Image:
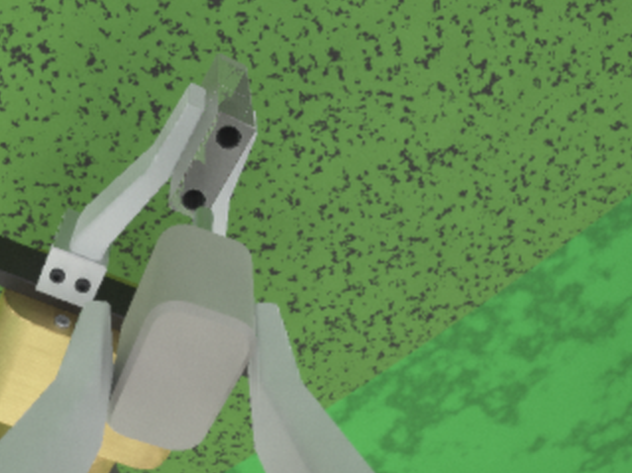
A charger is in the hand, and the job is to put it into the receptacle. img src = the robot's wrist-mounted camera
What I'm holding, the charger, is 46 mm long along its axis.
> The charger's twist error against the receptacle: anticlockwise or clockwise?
The twist error is anticlockwise.
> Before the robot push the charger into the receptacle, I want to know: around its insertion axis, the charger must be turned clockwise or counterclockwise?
Clockwise
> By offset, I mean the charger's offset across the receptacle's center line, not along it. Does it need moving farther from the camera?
No.
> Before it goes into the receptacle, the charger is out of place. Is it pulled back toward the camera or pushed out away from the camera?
Pushed out
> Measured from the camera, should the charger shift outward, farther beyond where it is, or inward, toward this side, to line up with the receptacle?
Inward
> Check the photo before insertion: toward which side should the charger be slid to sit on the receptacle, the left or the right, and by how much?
The right, 4.5 mm
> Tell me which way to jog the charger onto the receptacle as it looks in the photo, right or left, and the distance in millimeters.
Right, 4.5 millimeters
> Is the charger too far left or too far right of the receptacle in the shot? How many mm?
Left, 4.5 mm
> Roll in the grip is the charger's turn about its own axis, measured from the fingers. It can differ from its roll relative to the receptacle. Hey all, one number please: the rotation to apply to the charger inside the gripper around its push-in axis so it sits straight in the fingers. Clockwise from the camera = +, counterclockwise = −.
-21°
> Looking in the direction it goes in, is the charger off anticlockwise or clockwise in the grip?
clockwise
